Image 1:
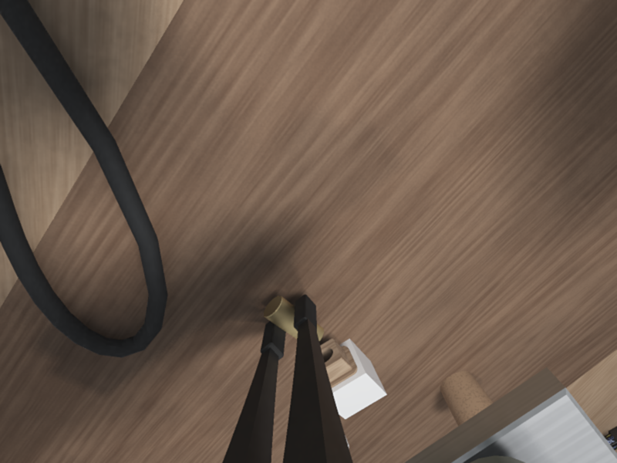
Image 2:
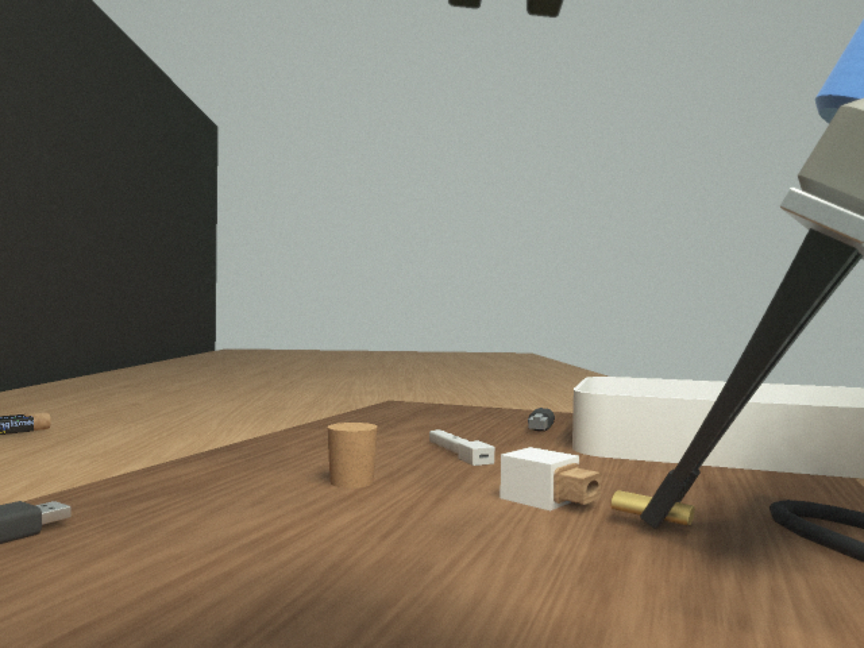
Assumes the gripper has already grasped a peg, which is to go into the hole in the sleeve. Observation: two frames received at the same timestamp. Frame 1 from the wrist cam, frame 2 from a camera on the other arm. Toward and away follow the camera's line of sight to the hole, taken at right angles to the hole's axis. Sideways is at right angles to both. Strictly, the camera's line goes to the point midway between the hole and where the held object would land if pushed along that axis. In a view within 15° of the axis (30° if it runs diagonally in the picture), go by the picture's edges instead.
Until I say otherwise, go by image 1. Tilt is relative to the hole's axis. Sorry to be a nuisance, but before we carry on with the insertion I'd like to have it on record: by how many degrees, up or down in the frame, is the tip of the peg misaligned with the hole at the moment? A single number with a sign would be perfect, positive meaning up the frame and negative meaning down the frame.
+5°
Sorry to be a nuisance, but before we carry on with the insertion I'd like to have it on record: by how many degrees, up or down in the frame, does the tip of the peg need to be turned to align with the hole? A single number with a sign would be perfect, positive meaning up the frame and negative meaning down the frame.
-5°
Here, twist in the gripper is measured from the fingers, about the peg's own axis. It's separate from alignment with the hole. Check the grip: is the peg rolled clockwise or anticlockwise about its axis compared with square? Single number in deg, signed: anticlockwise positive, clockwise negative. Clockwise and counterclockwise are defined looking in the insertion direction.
+17
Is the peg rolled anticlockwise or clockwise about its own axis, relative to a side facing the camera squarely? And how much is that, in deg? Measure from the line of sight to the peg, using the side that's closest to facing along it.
7° clockwise
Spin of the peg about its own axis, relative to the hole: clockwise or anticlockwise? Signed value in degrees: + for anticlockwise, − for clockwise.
+18
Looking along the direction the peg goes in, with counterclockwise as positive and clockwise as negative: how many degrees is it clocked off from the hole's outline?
18°
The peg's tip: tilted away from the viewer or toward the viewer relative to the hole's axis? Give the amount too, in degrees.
4° toward
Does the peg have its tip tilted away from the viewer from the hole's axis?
no
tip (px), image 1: [315, 337]
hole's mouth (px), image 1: [322, 356]
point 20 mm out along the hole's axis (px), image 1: [301, 336]
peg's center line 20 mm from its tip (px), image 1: [288, 317]
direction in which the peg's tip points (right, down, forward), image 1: [0.56, 0.54, 0.62]
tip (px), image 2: [614, 499]
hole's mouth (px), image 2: [592, 488]
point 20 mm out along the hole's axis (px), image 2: [636, 497]
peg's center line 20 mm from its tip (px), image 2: [664, 510]
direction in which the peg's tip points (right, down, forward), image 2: [-0.81, -0.05, 0.58]
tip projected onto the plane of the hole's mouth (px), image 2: [588, 493]
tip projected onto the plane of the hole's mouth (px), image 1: [327, 349]
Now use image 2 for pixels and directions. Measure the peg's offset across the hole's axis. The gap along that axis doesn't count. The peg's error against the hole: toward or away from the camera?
Toward
